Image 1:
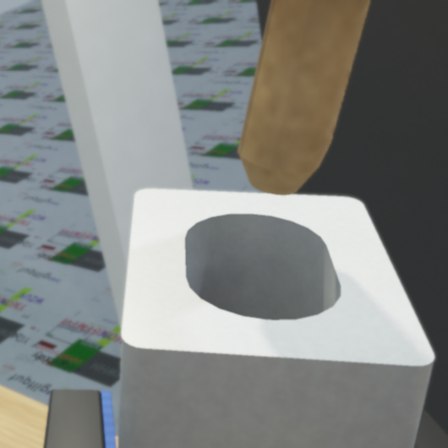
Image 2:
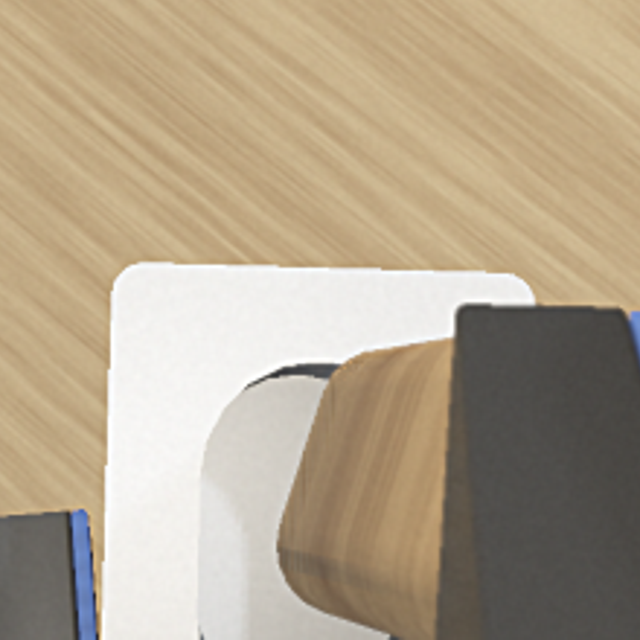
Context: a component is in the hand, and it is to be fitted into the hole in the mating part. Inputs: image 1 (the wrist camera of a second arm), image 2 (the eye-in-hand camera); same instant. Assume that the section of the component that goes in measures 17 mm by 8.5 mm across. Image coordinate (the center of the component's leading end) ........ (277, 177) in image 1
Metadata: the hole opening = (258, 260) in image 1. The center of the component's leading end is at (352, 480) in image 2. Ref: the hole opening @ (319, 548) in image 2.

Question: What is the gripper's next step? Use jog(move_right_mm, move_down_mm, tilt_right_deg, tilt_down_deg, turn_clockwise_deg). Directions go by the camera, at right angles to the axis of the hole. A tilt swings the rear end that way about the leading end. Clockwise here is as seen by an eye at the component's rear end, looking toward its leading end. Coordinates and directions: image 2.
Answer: jog(-1.8, 4.5, -7, 0, -18)
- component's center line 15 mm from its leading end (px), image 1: (310, 46)
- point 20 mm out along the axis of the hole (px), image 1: (278, 87)
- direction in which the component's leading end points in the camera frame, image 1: [-0.10, 0.88, 0.46]
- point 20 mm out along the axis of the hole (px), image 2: (336, 558)
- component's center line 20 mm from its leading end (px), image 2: (414, 484)
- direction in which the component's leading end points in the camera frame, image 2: [-0.11, 0.19, 0.97]
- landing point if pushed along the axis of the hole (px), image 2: (345, 479)
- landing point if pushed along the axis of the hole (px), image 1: (269, 242)
